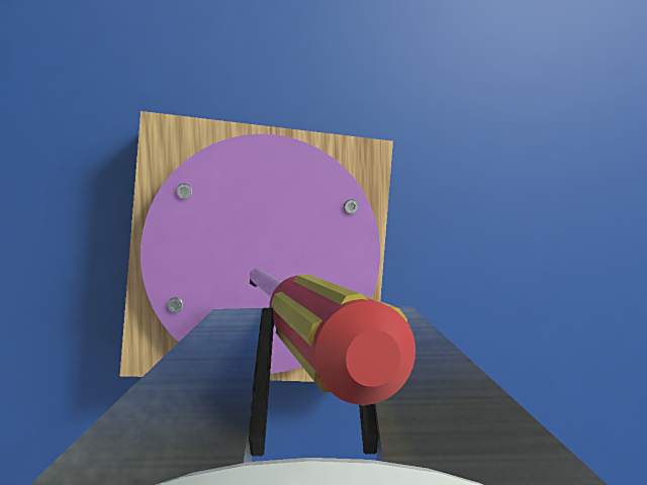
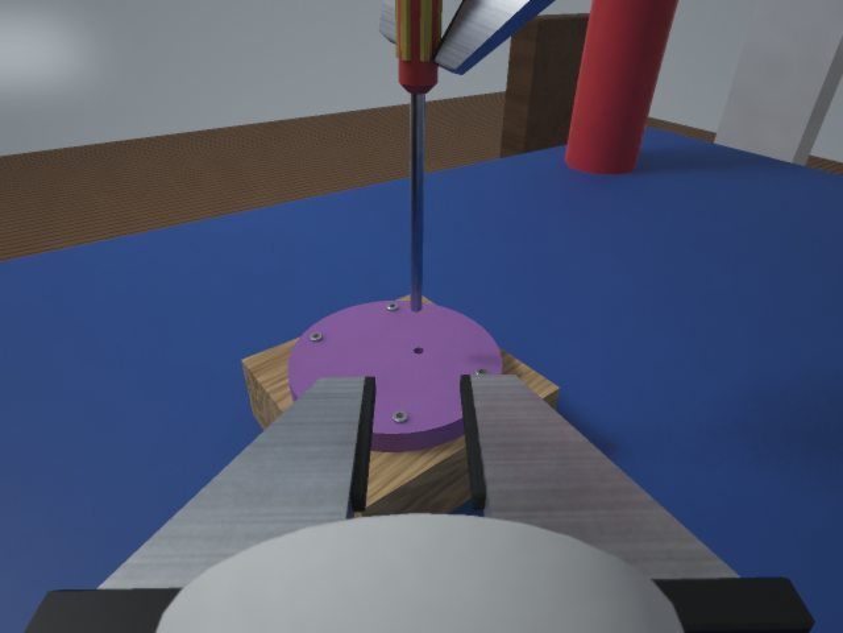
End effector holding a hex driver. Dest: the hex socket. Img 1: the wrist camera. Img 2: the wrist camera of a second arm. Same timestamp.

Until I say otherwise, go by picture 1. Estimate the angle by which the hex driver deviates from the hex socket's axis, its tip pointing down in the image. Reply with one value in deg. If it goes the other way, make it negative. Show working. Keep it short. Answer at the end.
Tip at (255, 275)
50 mm back along its center line: (275, 289)
If it were straight, that would be at (275, 289)
The difference has a component of 0.0 px up in the image
At about 3.9 px/mm, that's 0.0 / 3.9 = 0.0 mm
Its back end leans asin(0.0 / 50) = 0° that way
=> 0
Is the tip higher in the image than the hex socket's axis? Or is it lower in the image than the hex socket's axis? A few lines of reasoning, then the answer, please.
Tip at (255, 275), hex socket at (255, 280)
Gap along the axis ≈ 24.3 mm
Pushed straight in, it lands at (249, 270)
Its miss has a component of 10.4 px up in the image
Scale that way ≈ 2.61 px/mm
Offset = 10.4 / 2.61 = 4.0 mm
=> higher
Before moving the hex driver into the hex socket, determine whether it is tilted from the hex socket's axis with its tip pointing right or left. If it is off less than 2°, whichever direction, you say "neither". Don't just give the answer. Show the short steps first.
Tip at (255, 275)
50 mm back along its center line: (275, 289)
If it were straight, that would be at (275, 289)
The difference has a component of 0.0 px right
At about 3.88 px/mm, that's 0.0 / 3.88 = 0.0 mm
Its back end leans asin(0.0 / 50) = 0° that way
=> neither
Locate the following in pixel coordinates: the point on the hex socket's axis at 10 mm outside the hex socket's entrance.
(258, 282)
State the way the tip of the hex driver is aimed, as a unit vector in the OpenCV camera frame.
[-0.21, -0.02, 0.98]
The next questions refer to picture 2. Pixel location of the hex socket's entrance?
(418, 350)
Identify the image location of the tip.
(416, 309)
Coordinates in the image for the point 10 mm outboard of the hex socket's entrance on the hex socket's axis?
(419, 332)
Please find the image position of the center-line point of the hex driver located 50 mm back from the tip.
(417, 191)
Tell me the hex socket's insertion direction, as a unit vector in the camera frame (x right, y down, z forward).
[-0.01, 0.84, 0.55]
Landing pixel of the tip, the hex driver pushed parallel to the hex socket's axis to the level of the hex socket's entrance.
(415, 356)
